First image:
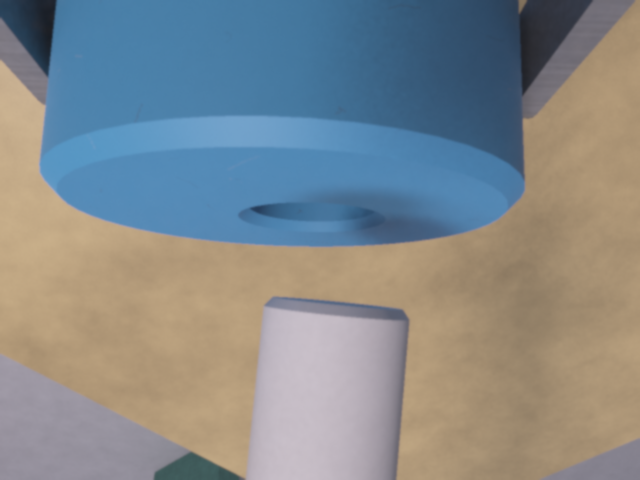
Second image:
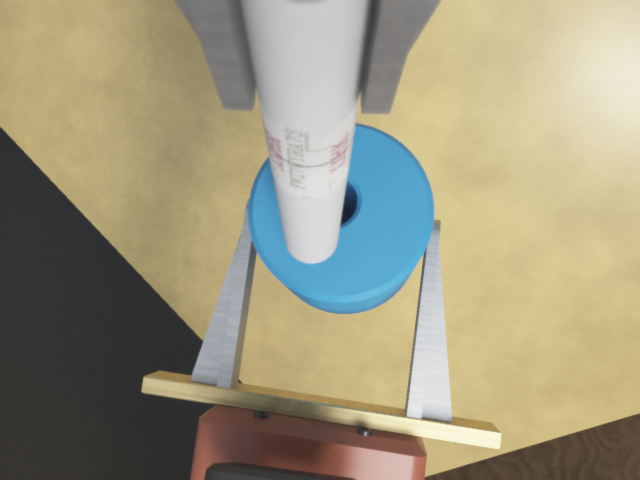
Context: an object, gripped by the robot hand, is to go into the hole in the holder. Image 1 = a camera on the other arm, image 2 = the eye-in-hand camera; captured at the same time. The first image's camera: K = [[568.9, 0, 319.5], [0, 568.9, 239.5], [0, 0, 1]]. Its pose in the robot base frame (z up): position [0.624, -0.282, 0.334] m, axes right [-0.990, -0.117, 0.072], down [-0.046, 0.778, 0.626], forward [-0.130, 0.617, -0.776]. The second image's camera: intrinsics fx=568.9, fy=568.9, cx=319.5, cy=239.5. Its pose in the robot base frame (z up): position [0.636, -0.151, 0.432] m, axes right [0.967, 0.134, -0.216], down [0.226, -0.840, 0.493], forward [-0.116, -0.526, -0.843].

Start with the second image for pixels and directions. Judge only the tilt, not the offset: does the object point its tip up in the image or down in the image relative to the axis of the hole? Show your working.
Tip at (311, 238)
50 mm back along its center line: (310, 174)
If it were straight, that would be at (291, 190)
The difference has a component of 16.7 px up in the image
At about 4.56 px/mm, that's 16.7 / 4.56 = 3.7 mm
Its rear end leans asin(3.7 / 50) = 4° that way, so its tip points down in the image
Final answer: down
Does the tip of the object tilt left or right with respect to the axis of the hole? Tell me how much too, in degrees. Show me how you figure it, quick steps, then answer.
Tip at (311, 238)
50 mm back along its center line: (310, 174)
If it were straight, that would be at (291, 190)
The difference has a component of 19.0 px right
At about 4.73 px/mm, that's 19.0 / 4.73 = 4.0 mm
Its rear end leans asin(4.0 / 50) = 5° that way, so its tip points left
Final answer: 5° left
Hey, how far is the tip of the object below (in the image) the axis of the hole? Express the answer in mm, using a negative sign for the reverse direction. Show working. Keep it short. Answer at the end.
Tip at (311, 238), hole at (330, 199)
Gap along the axis ≈ 12.3 mm
Pushed straight in, it lands at (314, 246)
Its miss has a component of 46.4 px down in the image
Scale that way ≈ 3.05 px/mm
Offset = 46.4 / 3.05 = 15.2 mm
Final answer: 15.2
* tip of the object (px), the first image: (337, 303)
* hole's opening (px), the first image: (312, 219)
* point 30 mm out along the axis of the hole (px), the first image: (305, 445)
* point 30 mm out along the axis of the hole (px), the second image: (324, 170)
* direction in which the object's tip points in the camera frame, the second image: [-0.01, 0.27, 0.96]
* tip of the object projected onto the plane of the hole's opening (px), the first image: (339, 191)
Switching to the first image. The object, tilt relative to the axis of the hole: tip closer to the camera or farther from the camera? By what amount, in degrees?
5° closer
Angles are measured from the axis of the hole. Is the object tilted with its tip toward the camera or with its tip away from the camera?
It's tilted 5° with its tip toward the camera.
